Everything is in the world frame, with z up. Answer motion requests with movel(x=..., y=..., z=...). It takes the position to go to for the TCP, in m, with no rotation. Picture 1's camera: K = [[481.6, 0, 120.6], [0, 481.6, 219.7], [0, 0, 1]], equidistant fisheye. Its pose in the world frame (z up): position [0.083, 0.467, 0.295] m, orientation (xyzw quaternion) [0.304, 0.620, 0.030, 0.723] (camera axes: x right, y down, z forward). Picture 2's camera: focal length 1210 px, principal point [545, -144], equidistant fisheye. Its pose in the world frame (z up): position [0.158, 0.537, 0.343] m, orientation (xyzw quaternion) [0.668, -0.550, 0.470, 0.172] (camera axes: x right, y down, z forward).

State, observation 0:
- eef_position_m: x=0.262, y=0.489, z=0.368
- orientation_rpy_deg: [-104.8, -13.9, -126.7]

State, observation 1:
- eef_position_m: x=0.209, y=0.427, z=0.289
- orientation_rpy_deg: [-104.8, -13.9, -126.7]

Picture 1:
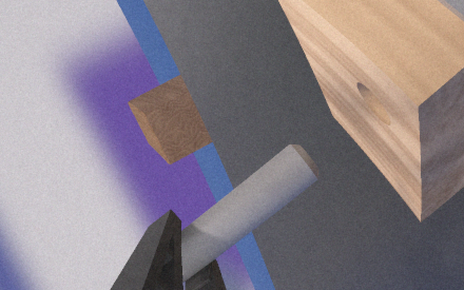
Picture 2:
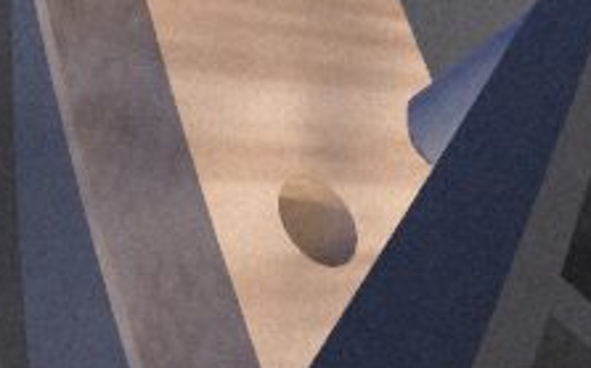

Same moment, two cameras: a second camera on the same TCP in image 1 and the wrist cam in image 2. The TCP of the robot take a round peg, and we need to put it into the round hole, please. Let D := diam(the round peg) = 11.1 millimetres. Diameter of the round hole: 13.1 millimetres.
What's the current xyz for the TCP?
x=0.209, y=0.427, z=0.289

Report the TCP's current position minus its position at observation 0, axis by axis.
x=-0.053, y=-0.062, z=-0.079

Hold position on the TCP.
movel(x=0.209, y=0.427, z=0.289)
